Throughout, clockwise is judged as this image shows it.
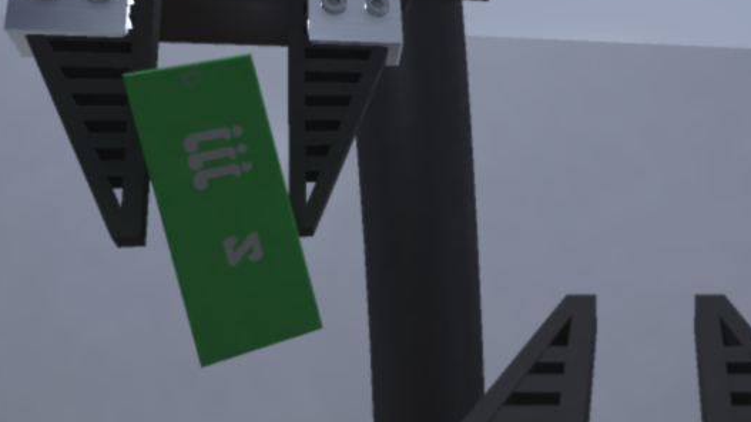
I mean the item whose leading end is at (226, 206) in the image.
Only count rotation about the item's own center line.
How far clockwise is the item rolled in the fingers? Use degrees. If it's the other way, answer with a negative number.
-13
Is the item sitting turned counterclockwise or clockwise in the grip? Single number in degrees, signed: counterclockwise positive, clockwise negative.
13
